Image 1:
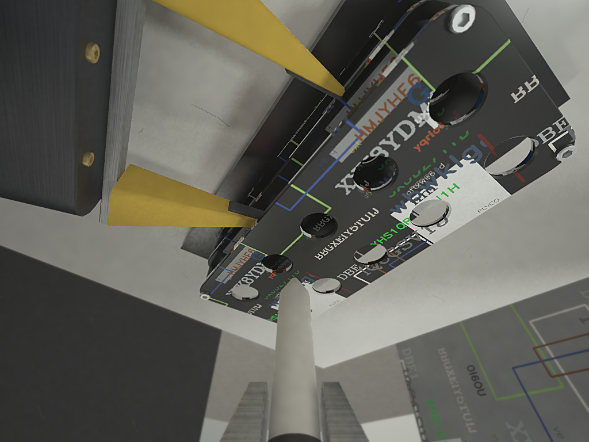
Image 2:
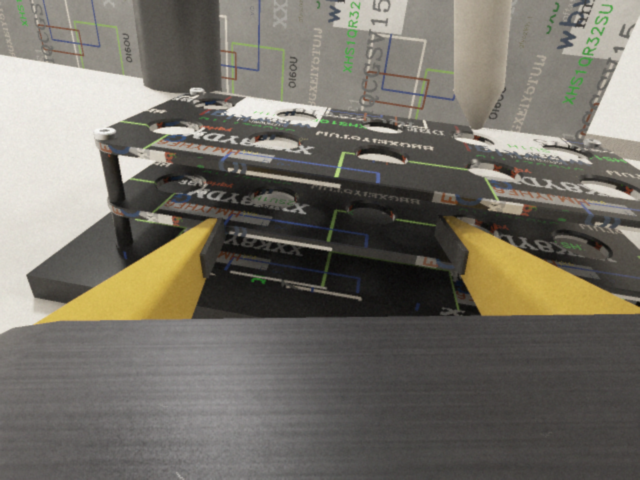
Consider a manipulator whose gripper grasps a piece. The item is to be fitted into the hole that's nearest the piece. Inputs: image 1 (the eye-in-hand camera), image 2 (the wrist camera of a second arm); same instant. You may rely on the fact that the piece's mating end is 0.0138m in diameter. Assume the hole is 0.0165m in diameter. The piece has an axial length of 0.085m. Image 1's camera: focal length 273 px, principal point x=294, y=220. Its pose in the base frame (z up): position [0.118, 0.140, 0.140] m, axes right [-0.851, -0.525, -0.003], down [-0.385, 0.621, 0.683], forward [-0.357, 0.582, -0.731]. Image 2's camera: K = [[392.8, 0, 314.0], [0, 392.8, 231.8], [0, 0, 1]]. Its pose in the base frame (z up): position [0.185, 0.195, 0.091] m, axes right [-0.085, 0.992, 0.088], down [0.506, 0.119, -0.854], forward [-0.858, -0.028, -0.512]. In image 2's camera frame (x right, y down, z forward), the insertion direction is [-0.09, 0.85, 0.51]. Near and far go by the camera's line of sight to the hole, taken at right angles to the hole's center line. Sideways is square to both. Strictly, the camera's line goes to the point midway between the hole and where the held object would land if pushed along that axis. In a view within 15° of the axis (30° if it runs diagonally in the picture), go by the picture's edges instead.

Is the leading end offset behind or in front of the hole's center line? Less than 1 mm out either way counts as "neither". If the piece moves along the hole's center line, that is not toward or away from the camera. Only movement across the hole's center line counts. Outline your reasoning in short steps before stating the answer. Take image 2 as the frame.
Image 2: leading end at x=476, y=127, hole at x=493, y=170
Image 1: leading end at x=294, y=280, hole at x=276, y=265
Let g be the gap along the axis, d the offset away from image 2's camera, and s the offset to the right in image 2
s ≈ -8.6 mm
In image 2 it looks 11.5 mm out along the axis: 0.95 g + 0.3 d + 0.01 s = 11.5
In image 1 it looks 9.5 mm across the axis (right is positive): 0.68 d - 0.74 s = 9.5
Solving: g = 10.7 mm, d = 4.6 mm
Answer: behind
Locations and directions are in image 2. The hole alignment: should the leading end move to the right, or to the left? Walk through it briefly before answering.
Leading end at x=476, y=127, hole at x=493, y=170
Gap along the axis ≈ 10.7 mm
Pushed straight in, it lands at x=467, y=159
Its miss has a component of 28.5 px to the left
Scale that way ≈ 3.31 px/mm
Offset = 28.5 / 3.31 = 8.6 mm
Answer: right
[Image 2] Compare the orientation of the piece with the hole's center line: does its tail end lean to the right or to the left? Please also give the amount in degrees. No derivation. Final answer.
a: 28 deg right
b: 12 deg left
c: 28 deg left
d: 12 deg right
b
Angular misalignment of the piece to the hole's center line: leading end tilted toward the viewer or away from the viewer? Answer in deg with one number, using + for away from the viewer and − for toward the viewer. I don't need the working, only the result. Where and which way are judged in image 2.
16
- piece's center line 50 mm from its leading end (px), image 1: x=294, y=370
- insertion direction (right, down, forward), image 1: [0.00, -0.68, 0.73]
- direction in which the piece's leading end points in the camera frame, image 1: [0.00, -0.40, 0.92]
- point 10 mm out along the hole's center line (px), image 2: x=504, y=138
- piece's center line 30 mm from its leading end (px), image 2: x=481, y=24
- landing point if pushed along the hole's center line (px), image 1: x=294, y=263
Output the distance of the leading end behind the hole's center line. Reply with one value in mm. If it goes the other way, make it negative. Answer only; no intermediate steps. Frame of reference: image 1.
-2.0
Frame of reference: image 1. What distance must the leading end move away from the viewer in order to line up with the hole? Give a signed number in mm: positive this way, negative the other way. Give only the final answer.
2.0
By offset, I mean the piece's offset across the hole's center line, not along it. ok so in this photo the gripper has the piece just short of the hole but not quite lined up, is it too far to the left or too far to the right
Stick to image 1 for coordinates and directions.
too far to the right
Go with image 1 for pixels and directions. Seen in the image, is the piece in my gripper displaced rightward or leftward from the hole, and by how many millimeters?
Rightward, 9.6 mm
